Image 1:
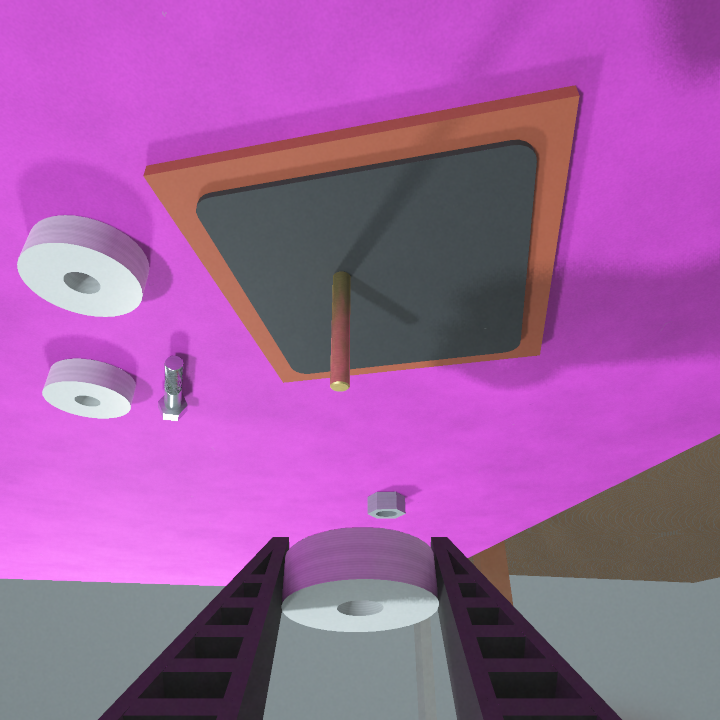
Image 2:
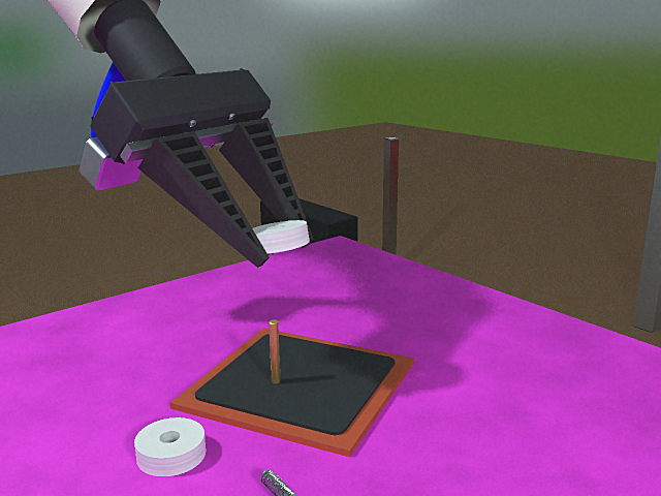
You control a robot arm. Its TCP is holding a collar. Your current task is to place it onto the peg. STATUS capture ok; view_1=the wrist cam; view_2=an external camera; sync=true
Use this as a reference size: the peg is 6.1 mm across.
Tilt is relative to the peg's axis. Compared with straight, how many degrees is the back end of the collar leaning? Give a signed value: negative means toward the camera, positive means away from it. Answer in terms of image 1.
-11°

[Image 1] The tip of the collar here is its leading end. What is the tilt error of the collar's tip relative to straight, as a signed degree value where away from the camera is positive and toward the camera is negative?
+11°

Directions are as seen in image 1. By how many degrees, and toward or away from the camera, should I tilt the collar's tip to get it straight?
11 degrees, toward the camera.

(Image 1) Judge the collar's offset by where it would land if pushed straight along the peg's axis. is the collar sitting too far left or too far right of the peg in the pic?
too far right

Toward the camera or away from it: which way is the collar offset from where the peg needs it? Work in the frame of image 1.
Away

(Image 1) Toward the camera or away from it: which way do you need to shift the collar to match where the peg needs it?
Toward

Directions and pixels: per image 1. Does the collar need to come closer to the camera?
Yes.
